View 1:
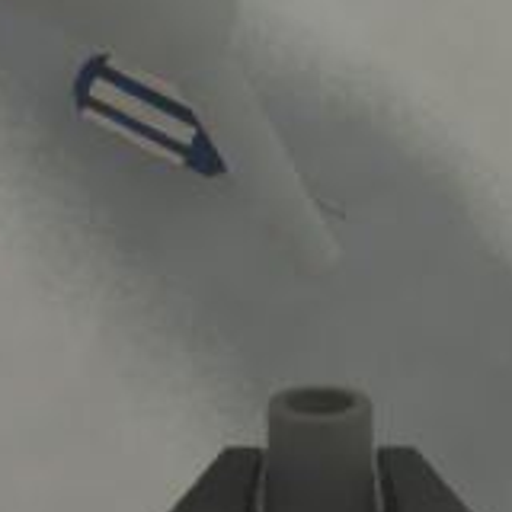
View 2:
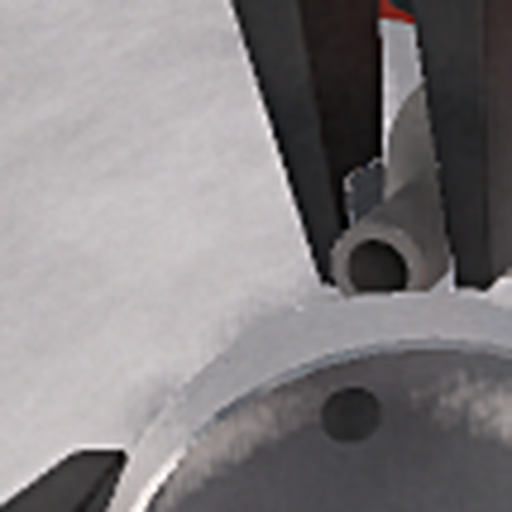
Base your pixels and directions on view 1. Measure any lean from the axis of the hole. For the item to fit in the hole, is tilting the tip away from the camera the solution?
Yes
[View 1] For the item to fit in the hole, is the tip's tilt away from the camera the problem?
No
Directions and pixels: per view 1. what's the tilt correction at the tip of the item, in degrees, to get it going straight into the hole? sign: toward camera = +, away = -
-2°
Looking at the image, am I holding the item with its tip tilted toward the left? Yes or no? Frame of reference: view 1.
No
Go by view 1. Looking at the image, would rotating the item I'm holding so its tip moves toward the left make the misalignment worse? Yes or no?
No
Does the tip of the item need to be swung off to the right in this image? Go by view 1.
No.
